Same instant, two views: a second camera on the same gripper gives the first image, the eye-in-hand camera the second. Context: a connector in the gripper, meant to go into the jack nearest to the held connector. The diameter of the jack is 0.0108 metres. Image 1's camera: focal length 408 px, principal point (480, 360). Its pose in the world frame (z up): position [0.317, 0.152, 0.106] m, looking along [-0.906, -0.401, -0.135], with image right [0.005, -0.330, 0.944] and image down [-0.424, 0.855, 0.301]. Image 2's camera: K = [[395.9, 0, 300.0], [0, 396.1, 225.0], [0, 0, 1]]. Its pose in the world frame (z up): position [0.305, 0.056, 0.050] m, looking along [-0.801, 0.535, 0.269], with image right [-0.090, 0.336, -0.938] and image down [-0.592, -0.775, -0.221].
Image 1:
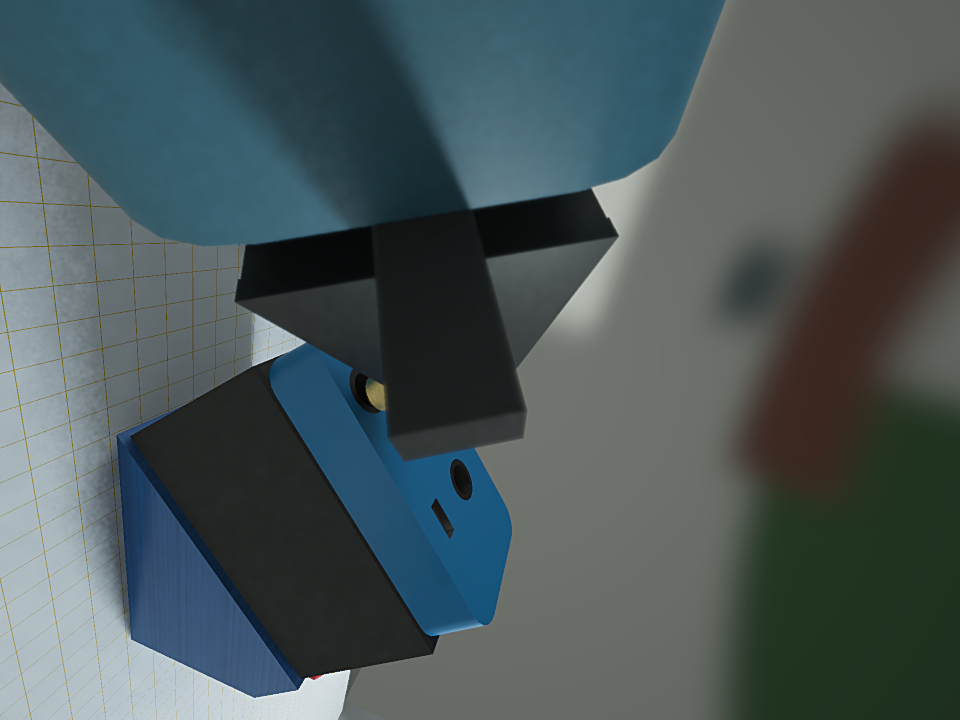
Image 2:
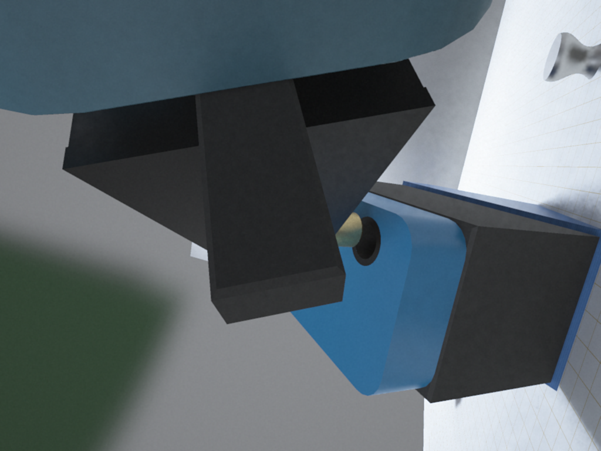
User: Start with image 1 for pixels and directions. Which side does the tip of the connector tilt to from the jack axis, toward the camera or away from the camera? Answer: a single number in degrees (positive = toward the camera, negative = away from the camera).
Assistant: 0
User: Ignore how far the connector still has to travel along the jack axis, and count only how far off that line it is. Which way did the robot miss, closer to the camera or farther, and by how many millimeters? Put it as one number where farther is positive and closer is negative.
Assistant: -2.5 mm
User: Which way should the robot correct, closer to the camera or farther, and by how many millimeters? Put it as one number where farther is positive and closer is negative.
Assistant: +2.5 mm
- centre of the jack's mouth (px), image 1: (367, 389)
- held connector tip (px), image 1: (374, 395)
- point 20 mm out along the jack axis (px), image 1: (423, 362)
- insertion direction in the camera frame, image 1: [-0.86, 0.39, 0.33]
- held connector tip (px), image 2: (356, 230)
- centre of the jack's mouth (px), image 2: (365, 241)
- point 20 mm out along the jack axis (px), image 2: (306, 237)
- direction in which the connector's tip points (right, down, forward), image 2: [0.90, 0.06, 0.44]
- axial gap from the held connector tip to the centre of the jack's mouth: 2.8 mm
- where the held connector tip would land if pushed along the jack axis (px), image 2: (363, 230)
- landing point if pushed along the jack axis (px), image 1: (366, 398)
